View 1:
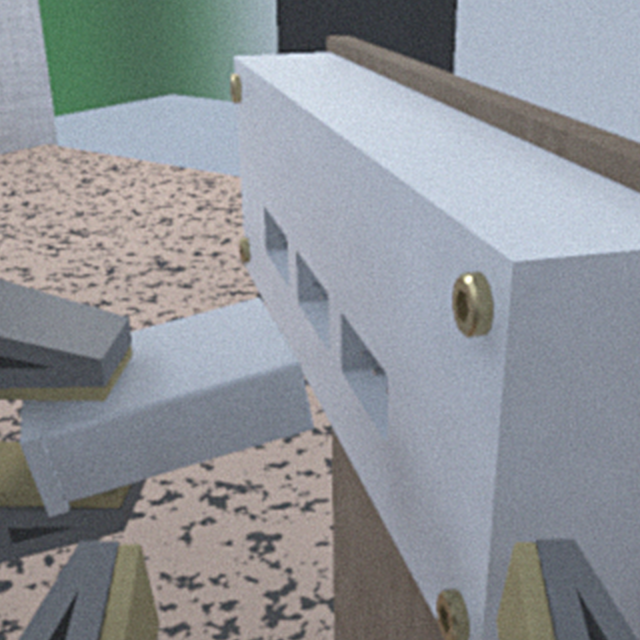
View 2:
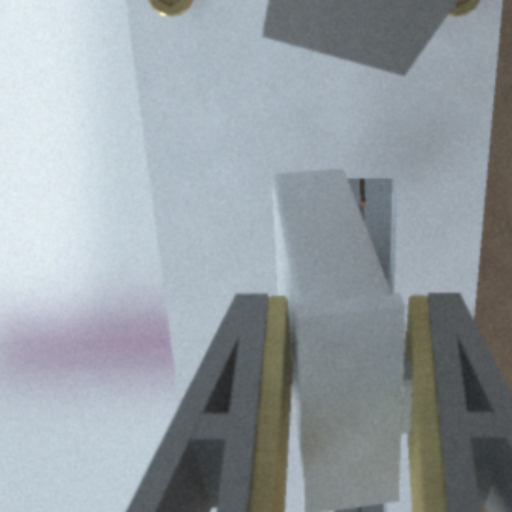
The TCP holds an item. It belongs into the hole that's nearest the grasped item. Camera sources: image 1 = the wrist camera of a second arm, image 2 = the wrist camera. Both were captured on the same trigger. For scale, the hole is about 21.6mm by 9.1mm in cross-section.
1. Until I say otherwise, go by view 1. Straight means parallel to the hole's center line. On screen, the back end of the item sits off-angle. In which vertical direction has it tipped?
Down
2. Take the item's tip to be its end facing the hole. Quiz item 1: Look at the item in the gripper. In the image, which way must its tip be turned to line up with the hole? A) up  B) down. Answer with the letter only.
B
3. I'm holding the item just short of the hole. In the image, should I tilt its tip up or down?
Down
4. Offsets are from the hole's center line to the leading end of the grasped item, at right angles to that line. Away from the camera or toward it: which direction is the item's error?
Toward the camera.
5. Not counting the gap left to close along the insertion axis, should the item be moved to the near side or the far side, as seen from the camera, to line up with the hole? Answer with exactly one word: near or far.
far
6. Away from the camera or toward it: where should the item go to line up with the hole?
Away from it
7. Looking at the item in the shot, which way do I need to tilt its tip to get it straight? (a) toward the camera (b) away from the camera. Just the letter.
b
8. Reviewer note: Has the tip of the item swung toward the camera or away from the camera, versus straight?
The tip has swung 3° toward the camera.
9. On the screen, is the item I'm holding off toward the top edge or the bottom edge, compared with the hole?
top
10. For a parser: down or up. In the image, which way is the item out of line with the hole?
up
